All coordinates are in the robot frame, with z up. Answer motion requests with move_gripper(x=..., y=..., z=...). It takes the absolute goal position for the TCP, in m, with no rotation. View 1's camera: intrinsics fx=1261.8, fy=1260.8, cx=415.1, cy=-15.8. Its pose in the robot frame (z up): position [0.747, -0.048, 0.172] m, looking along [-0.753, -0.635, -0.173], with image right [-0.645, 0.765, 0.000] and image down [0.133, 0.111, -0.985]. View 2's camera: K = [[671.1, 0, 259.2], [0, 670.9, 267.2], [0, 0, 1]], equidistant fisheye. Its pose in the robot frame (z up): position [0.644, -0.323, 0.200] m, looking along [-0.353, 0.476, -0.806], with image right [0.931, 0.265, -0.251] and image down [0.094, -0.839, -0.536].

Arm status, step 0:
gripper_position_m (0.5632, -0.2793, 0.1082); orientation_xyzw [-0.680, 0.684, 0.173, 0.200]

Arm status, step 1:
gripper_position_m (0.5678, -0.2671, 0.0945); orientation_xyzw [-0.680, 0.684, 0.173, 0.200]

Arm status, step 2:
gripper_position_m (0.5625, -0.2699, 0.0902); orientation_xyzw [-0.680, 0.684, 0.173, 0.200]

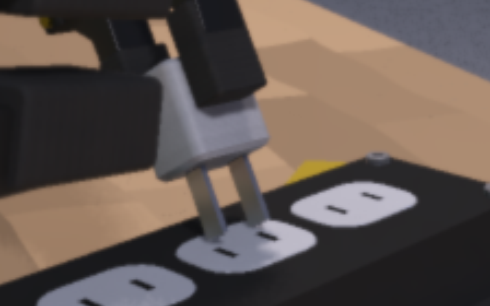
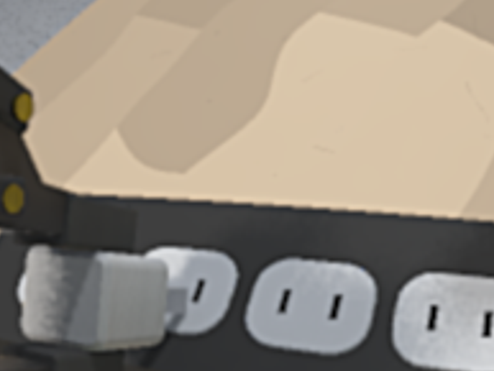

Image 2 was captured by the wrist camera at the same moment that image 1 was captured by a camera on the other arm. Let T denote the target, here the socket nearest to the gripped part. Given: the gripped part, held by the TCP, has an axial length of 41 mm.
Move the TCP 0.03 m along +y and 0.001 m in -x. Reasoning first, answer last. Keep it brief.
Now at (0.5625, -0.2699, 0.0902)
Move by (-0.0010, 0.0300, 0.0000)
x: 0.5625 - 0.0010 = 0.5615
y: -0.2699 + 0.0300 = -0.2399
z: 0.0902 + 0.0000 = 0.0902
Answer: move_gripper(x=0.5615, y=-0.2399, z=0.0902)
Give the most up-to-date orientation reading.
[-0.680, 0.684, 0.173, 0.200]
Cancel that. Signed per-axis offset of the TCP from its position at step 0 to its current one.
(-0.0007, 0.0094, -0.0180)
